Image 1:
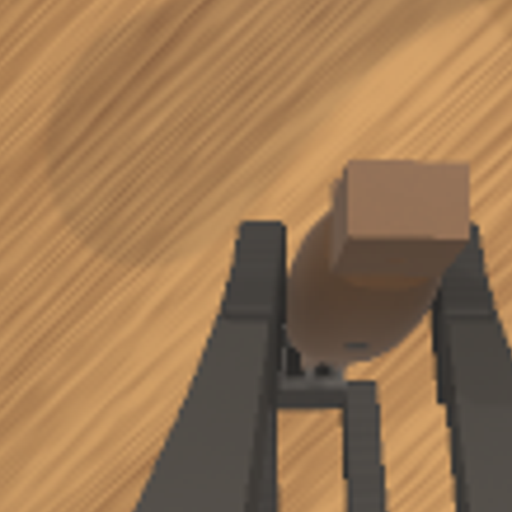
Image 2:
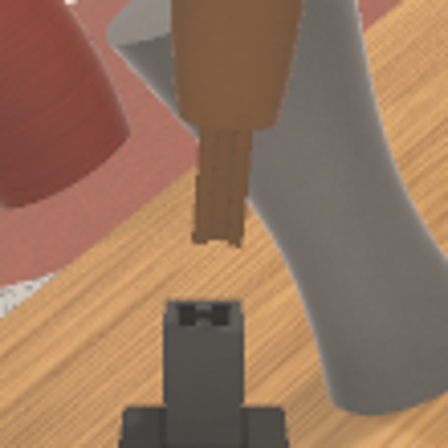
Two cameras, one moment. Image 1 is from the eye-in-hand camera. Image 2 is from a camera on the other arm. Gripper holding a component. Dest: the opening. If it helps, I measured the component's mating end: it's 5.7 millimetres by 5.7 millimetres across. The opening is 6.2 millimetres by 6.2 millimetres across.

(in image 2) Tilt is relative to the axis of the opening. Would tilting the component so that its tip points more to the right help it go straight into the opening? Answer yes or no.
yes
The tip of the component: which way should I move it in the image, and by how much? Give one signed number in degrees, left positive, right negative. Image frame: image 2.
-4.1°
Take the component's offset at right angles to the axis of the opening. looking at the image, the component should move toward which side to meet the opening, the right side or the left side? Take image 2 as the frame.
the left side
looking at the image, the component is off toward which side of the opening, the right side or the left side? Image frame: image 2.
the right side
